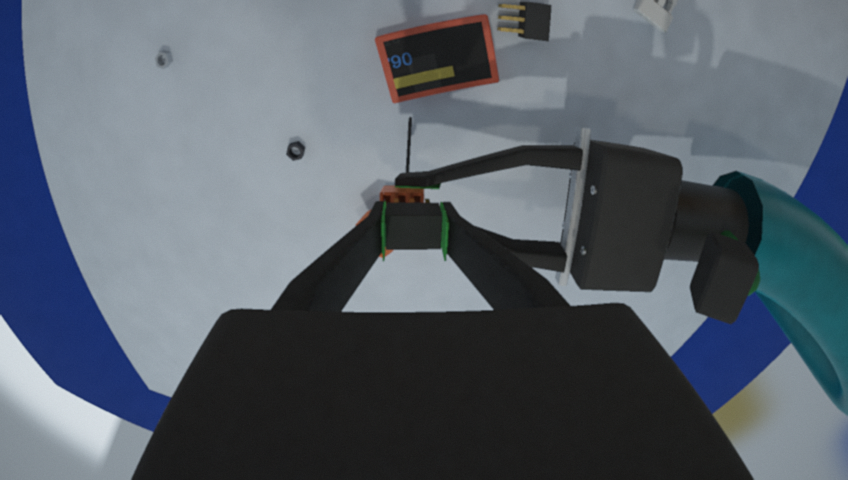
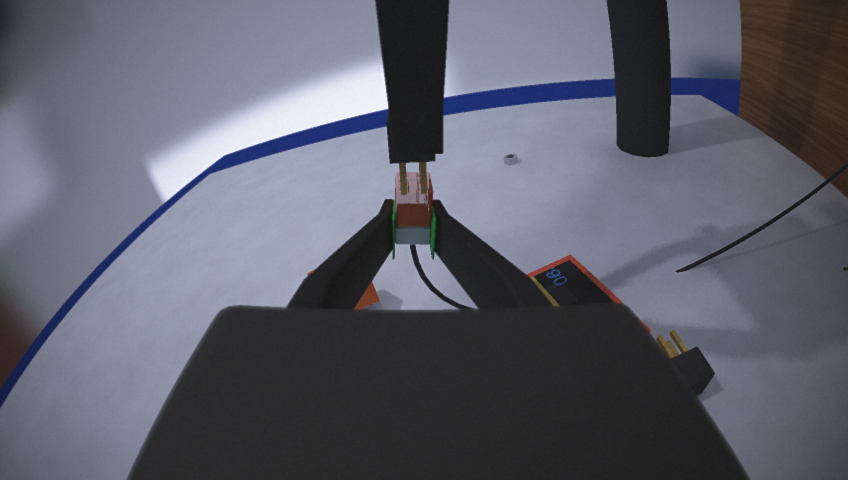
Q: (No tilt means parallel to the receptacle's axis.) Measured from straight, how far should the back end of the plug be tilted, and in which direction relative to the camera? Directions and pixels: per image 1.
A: 3°, toward the camera
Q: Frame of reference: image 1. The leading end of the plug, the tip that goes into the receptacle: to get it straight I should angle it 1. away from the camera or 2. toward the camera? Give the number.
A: 1
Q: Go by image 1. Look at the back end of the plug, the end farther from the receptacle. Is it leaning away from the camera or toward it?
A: Away
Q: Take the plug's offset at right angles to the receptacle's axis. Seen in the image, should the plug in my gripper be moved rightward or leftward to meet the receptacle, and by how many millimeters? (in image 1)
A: Leftward, 5.3 mm
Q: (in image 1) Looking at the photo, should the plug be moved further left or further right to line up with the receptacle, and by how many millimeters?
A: Further left, 5.3 mm
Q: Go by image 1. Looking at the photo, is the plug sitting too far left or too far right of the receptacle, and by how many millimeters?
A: Too far right, 5.3 mm
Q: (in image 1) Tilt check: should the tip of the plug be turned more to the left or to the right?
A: right
